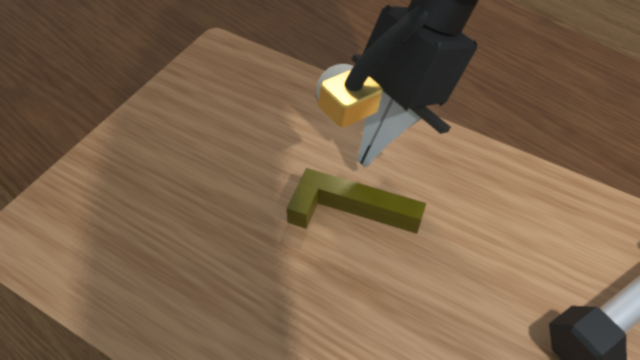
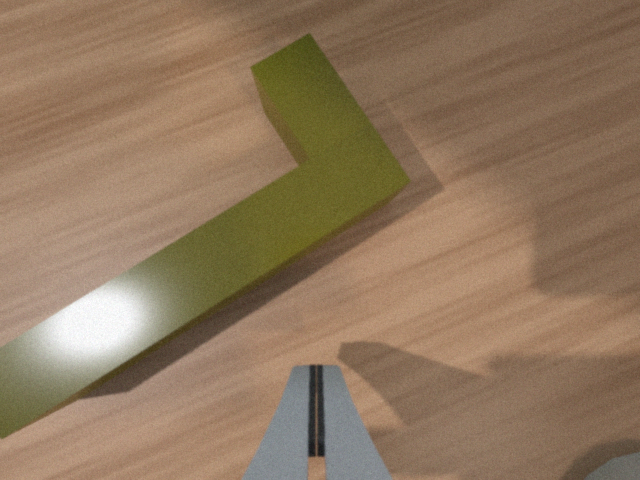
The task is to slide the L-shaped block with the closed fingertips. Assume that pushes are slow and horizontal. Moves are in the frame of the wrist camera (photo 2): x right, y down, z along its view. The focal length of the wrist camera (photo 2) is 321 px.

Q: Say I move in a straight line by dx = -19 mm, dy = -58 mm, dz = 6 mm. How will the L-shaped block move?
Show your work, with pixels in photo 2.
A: The push goes from (316, 371) to (247, 147).
In photo 2, it goes mostly up.
The center of mass is at (234, 238). Projected to the push's height, it's at (229, 235).
The push's line passes right of the center of mass.
Pushing up, right of the center of mass, turns it counterclockwise.
Answer: It slides, and turns counterclockwise by about 25° (seen from above).

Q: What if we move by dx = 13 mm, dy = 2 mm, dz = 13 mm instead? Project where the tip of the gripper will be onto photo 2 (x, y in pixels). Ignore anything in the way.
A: (359, 359)
